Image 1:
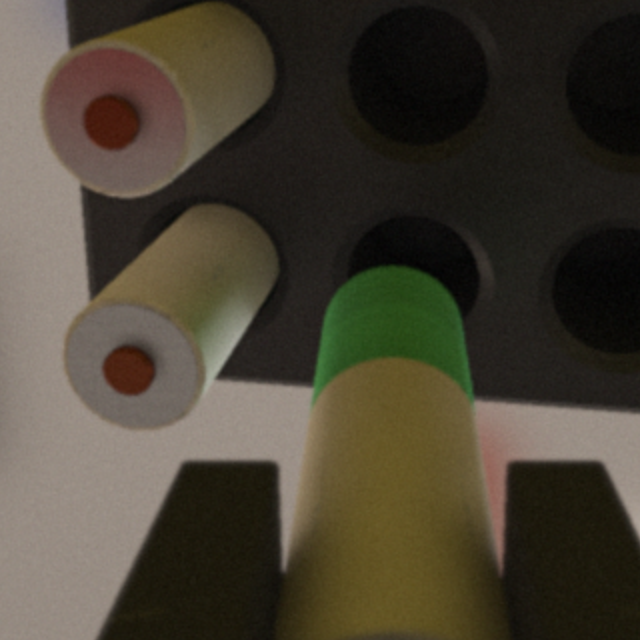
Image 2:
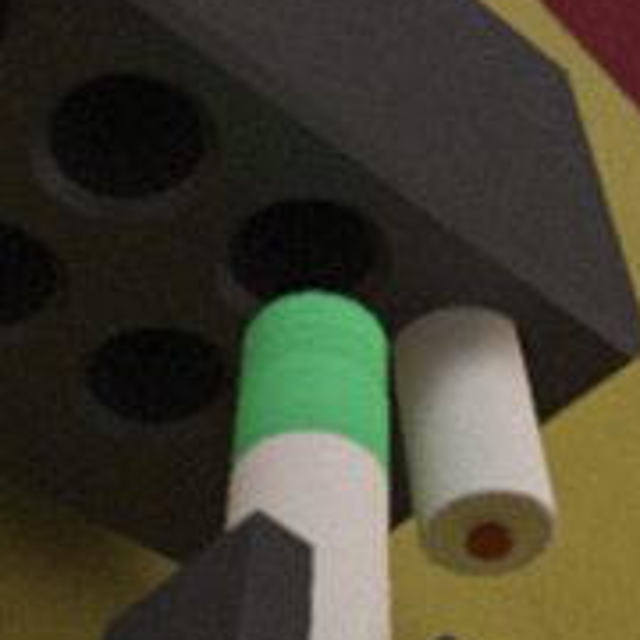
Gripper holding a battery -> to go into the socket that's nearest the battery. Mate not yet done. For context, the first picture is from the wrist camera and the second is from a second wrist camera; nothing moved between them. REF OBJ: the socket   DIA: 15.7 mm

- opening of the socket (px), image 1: (411,284)
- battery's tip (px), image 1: (392,328)
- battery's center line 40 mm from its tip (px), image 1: (392,606)
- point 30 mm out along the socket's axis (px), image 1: (372,421)
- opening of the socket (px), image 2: (302,265)
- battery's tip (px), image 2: (315,347)
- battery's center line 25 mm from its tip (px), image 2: (307,528)
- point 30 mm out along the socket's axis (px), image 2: (322,483)
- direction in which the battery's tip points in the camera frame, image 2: [0.03, -0.58, 0.81]
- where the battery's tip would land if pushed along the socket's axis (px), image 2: (307,268)
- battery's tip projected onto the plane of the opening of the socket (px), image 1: (405,284)
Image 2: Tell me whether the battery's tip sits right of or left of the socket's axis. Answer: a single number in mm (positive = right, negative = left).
0.5
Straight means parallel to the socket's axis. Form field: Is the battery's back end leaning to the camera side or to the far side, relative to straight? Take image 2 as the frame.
The back end leans 5° to the camera side.
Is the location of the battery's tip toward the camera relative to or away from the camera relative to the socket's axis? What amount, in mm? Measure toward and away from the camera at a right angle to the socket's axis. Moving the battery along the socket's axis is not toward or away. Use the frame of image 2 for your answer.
away, 0.5 mm
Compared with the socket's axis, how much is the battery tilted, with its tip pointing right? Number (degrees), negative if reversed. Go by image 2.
5
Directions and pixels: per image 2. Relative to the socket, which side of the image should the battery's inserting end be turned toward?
Left
